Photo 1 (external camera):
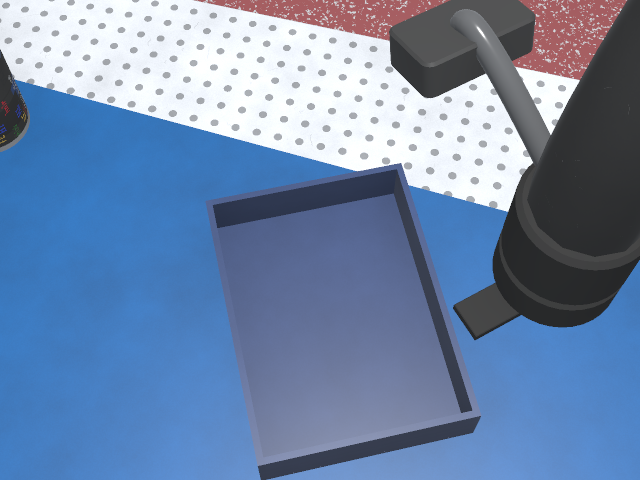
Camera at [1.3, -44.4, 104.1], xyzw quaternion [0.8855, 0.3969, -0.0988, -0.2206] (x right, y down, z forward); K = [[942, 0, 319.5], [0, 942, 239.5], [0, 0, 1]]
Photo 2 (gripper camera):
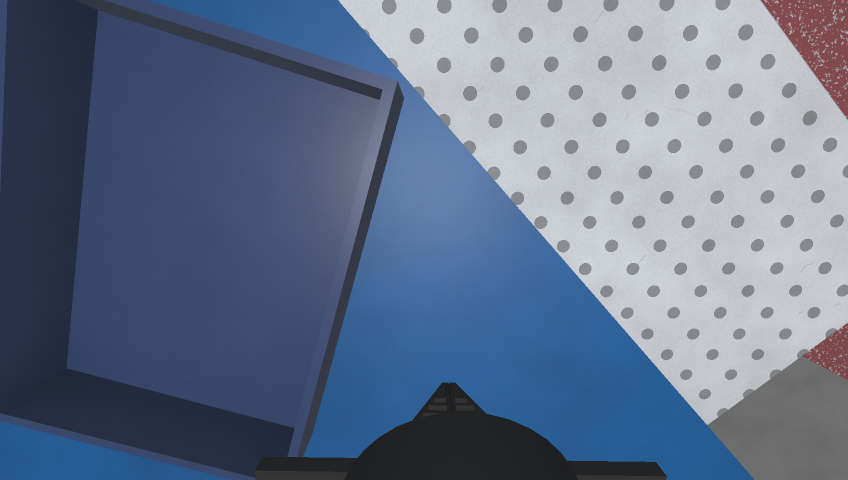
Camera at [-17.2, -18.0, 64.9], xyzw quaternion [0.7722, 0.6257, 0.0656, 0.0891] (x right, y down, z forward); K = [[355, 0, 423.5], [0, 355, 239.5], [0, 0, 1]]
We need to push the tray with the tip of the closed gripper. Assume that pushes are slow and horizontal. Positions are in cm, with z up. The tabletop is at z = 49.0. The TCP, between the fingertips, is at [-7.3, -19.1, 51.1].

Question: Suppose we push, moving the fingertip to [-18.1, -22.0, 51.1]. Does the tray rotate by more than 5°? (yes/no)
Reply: yes

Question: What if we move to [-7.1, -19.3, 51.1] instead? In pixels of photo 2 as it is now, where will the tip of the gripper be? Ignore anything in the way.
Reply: [443, 395]

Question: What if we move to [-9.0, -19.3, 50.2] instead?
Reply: [437, 346]

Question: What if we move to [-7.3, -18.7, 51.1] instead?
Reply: [458, 390]
